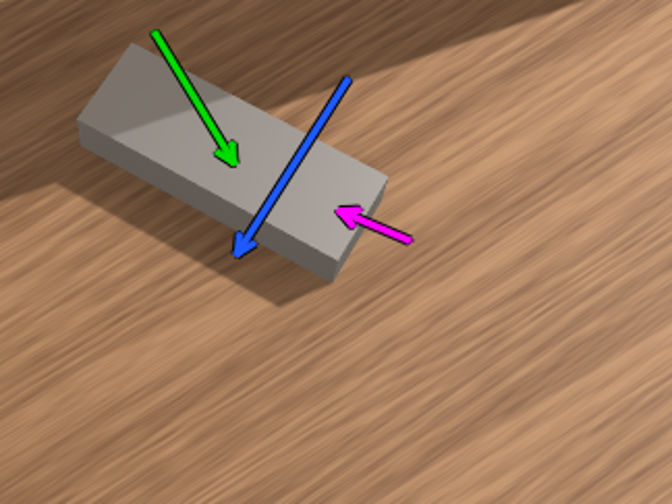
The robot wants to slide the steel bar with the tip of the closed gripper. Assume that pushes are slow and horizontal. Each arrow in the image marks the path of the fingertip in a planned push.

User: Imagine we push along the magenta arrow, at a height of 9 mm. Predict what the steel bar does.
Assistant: It slides along with almost no turn.
